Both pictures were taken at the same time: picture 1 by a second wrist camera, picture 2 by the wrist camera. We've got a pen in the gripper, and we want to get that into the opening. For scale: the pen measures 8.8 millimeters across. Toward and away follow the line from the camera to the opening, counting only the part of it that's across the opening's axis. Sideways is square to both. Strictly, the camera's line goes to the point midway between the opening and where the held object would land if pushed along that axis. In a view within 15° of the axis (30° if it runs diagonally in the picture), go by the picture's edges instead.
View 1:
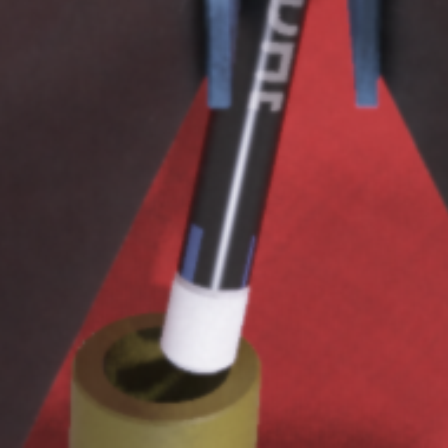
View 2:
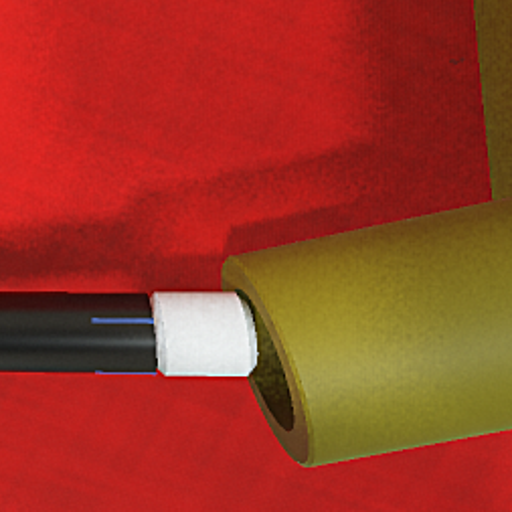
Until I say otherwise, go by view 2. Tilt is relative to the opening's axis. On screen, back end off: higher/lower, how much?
Higher, 12°
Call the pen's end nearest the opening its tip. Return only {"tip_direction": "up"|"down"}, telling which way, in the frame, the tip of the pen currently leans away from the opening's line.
{"tip_direction": "down"}
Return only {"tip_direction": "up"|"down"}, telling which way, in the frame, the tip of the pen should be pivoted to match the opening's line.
{"tip_direction": "up"}
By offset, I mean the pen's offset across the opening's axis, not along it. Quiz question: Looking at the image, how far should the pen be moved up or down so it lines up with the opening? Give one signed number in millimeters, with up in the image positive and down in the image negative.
-2.6 mm
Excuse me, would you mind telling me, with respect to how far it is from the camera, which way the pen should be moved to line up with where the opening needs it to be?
Farther from the camera
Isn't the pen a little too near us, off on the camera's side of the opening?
Yes
